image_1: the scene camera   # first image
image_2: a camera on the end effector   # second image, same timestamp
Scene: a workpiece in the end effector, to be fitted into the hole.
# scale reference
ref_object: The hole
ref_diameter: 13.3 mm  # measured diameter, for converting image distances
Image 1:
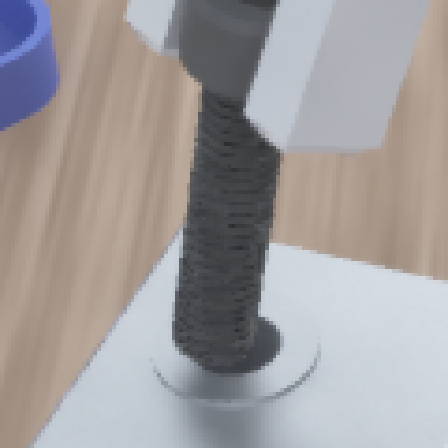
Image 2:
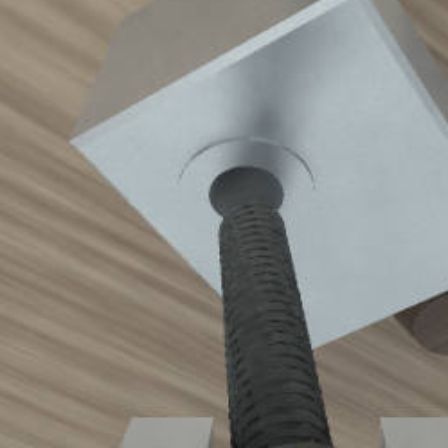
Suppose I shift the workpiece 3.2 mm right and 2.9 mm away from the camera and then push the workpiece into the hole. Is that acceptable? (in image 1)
No. Tilt the workpiece's back end 11° left, pivoting on its tip. Then make that move, and slide it straight in.
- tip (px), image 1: [212, 339]
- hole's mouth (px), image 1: [235, 343]
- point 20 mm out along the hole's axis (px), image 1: [224, 235]
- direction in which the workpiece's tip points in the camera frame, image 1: [-0.09, 0.66, 0.74]
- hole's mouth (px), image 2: [246, 195]
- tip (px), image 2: [251, 229]
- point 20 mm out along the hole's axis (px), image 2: [242, 287]
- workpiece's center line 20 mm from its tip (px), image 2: [263, 312]
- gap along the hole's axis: 4.0 mm
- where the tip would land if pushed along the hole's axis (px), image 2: [252, 213]
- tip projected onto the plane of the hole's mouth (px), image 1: [214, 359]
